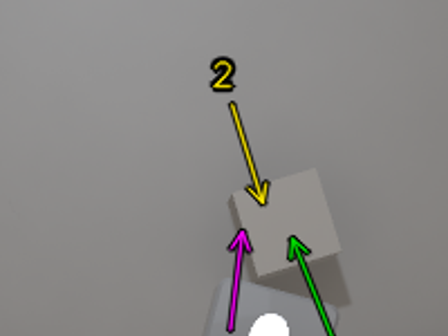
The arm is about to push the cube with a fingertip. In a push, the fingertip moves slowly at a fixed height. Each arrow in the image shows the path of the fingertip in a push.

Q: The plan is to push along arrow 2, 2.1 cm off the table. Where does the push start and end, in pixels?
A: From [232, 104] to [262, 202]

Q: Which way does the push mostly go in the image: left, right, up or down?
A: down

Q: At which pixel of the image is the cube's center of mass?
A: [283, 226]

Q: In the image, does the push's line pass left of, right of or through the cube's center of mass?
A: Left of it

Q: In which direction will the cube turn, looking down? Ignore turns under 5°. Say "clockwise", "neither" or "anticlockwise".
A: anticlockwise
